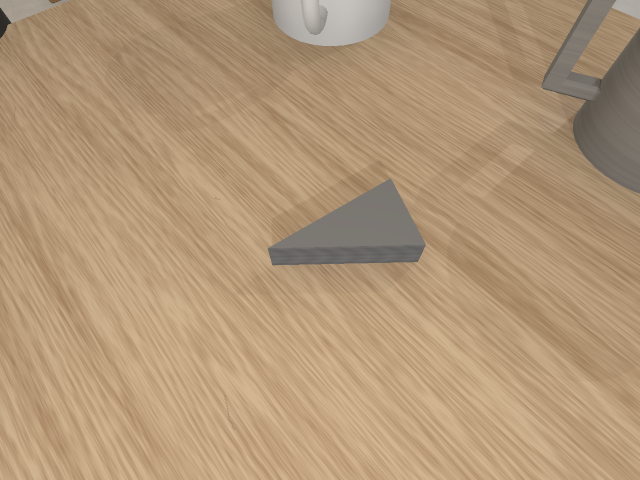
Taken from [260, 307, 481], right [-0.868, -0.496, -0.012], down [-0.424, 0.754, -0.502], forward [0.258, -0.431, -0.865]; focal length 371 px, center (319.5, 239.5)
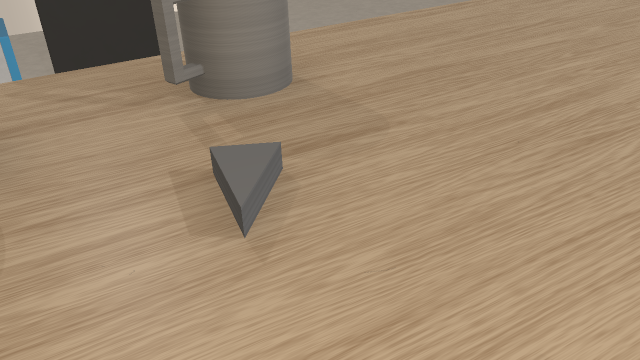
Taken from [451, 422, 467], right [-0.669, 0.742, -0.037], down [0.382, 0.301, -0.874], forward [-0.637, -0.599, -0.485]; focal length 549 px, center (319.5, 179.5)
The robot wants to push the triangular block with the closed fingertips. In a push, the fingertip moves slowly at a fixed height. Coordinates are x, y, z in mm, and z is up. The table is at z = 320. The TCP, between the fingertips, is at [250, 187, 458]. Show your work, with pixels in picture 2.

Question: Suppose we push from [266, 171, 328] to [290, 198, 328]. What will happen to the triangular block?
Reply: Center of mass: [245, 176]
Path: [225, 138] to [223, 166]
Looking along the push, its line passes 13 mm right of the center of mass.
Pushing on the right turns it counterclockwise.
Answer: It slides, and turns counterclockwise by about 25° (seen from above).
